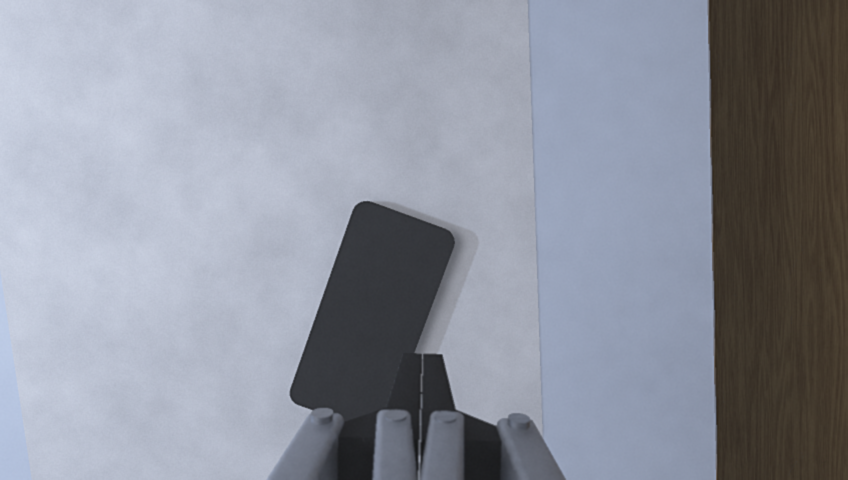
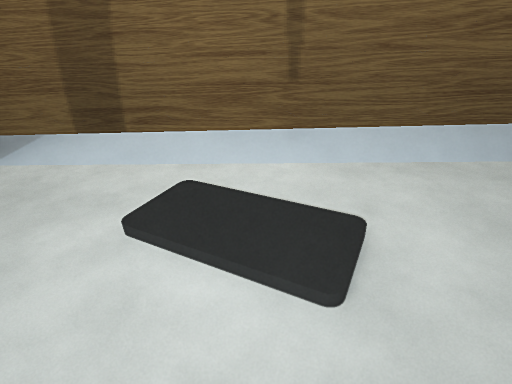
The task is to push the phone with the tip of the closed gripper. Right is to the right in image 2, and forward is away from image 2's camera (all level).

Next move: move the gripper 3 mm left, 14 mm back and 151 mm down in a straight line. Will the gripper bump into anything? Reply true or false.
false
